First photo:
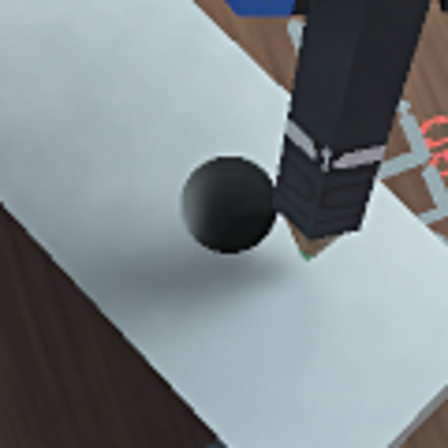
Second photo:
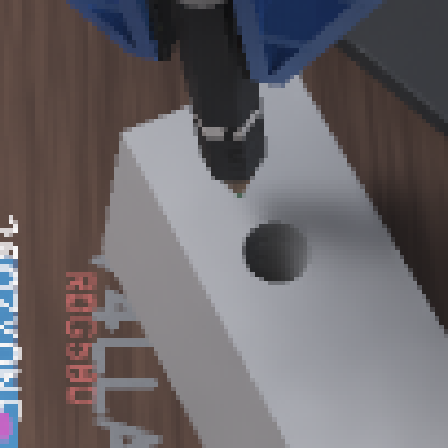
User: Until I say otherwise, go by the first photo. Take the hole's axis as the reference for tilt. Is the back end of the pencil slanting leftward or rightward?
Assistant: It slants rightward.

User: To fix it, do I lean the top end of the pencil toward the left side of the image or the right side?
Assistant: Left side

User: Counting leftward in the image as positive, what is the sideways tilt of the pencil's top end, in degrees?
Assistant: -8°

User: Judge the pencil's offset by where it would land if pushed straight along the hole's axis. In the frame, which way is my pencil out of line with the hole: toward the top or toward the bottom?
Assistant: bottom

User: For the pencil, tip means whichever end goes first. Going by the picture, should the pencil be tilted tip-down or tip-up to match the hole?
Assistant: tip-up

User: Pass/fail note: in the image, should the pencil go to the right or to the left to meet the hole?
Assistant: To the left

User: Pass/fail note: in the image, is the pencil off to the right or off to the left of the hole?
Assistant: Off to the right

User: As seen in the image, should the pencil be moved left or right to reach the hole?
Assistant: Left
